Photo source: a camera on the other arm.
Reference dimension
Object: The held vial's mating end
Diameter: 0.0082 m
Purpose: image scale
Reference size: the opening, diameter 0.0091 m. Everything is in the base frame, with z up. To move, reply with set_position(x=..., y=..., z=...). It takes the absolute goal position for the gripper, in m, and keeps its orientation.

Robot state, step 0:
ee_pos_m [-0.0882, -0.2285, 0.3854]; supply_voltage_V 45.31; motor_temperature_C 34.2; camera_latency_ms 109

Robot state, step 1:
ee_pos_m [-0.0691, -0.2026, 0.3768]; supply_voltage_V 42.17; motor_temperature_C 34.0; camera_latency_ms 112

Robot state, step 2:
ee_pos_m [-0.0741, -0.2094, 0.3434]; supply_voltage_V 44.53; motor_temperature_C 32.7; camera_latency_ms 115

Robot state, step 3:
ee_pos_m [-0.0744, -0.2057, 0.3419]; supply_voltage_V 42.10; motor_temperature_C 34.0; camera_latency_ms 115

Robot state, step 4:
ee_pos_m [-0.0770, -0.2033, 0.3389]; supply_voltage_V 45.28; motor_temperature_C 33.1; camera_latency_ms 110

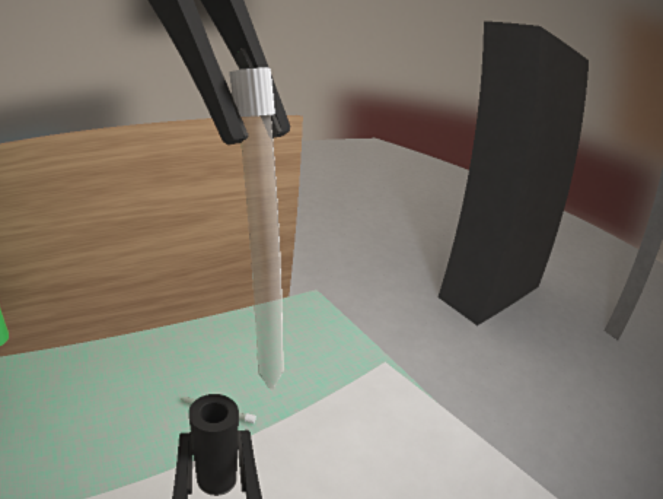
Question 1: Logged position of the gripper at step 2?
[-0.0741, -0.2094, 0.3434]
